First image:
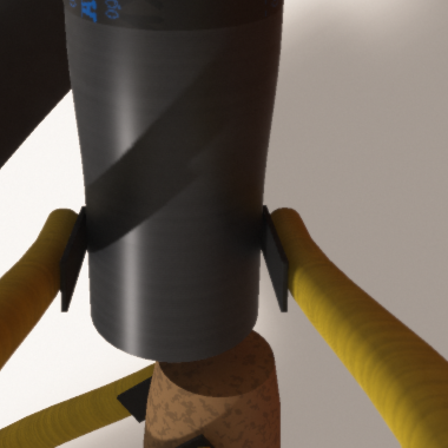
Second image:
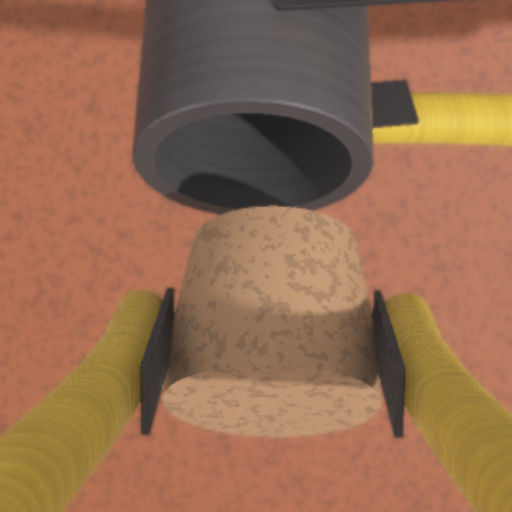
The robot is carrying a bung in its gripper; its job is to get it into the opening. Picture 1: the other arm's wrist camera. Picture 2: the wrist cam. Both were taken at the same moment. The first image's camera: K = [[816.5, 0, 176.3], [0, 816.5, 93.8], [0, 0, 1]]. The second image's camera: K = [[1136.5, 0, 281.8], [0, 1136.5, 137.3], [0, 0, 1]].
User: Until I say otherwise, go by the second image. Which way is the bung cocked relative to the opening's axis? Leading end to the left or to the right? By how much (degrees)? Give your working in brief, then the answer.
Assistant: Leading end at (275, 245)
20 mm back along its center line: (272, 368)
If it were straight, that would be at (273, 369)
The difference has a component of 0.5 px to the left
At about 6.87 px/mm, that's 0.5 / 6.87 = 0.1 mm
Its rear end leans asin(0.1 / 20) = 0° that way
Answer: 0 deg
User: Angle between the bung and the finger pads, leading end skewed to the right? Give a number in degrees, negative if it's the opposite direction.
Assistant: 0
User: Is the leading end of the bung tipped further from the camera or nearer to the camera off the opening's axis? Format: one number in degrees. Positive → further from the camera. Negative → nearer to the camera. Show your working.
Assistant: If it were straight, the bung would be seen about 65° from end-on
It's seen about 64° from end-on
Its rear end leans 65 - 64 = 1° nearer to the camera, so its leading end points further from the camera
Answer: 1
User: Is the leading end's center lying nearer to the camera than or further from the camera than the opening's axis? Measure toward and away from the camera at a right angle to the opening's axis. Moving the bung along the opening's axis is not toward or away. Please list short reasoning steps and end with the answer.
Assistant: The second image: leading end at (275, 245), opening at (253, 165)
The first image: leading end at (215, 355), opening at (174, 307)
Let g be the gap along the axis, d the offset away from the second image's camera, and s the offset to the right in the second image
s ≈ 3.6 mm
In the second image it looks 12.3 mm out along the axis: 0.87 g + 0.49 d - 0.01 s = 12.3
In the first image it looks 9.0 mm across the axis (right is positive): 0.99 d - 0.16 s = 9.0
Solving: g = 8.7 mm, d = 9.7 mm
Answer: further
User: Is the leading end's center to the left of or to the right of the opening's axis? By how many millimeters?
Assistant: right, 3.6 mm
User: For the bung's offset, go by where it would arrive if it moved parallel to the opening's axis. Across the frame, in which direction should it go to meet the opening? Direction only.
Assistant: left
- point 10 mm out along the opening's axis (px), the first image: (174, 345)
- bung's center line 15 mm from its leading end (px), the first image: (213, 410)
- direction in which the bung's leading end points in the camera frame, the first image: [0.02, -0.93, -0.37]
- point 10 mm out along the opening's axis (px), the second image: (251, 224)
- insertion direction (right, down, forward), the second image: [0.01, -0.86, 0.51]
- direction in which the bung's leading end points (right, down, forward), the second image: [0.01, -0.85, 0.53]
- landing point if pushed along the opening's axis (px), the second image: (275, 195)
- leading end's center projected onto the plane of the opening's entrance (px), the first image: (216, 322)
